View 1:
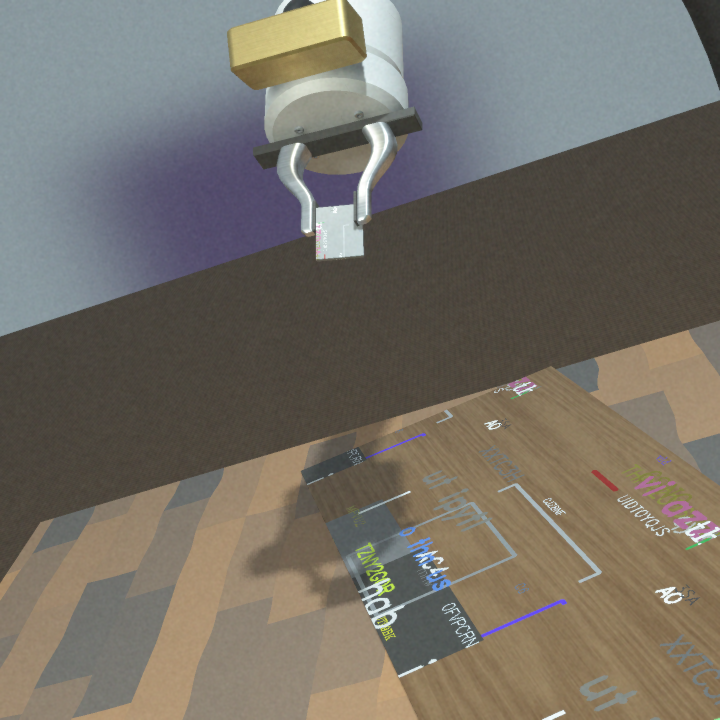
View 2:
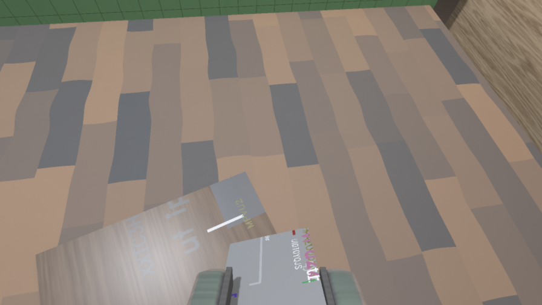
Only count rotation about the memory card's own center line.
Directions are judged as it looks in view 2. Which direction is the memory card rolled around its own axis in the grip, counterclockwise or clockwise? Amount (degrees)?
13° counterclockwise
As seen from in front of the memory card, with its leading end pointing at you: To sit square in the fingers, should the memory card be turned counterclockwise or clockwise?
Counterclockwise
